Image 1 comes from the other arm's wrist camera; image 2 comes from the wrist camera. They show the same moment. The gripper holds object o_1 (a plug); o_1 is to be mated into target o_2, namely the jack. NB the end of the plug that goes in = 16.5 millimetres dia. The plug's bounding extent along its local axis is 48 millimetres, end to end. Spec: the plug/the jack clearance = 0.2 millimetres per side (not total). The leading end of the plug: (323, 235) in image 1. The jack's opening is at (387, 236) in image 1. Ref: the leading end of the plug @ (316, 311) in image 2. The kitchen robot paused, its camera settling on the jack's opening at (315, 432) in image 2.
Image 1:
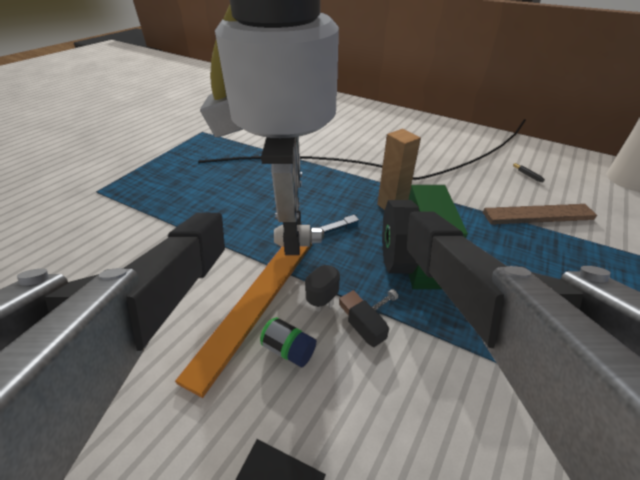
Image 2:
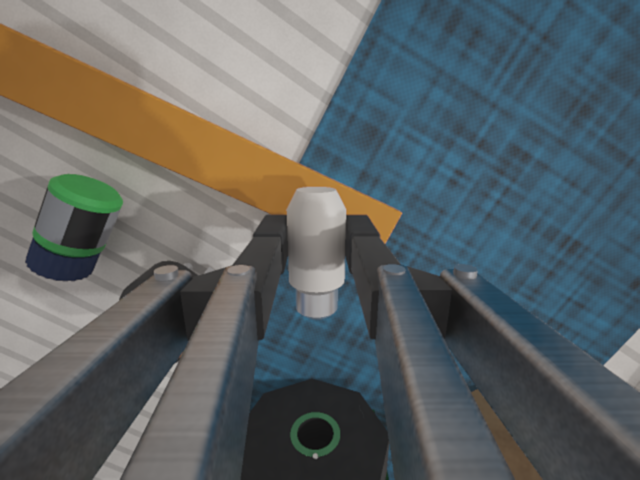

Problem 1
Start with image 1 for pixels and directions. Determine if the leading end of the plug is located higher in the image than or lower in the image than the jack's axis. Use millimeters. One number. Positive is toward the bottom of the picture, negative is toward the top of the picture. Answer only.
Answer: 0

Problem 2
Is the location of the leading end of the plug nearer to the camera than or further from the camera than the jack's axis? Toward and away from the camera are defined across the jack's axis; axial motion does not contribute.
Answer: Further

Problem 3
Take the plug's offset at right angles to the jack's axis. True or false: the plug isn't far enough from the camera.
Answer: False

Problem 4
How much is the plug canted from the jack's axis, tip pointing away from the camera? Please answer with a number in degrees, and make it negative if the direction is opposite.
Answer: 0

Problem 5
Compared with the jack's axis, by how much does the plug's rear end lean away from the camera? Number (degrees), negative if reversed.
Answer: 0
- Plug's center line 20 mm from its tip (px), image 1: (303, 235)
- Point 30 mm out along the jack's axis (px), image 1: (356, 236)
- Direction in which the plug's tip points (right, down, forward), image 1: [1.00, 0.00, -0.01]
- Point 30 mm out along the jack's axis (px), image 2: (315, 379)
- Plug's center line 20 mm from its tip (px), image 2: (316, 264)
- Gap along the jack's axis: 62 mm
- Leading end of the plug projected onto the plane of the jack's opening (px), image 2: (317, 431)
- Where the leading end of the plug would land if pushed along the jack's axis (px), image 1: (387, 236)
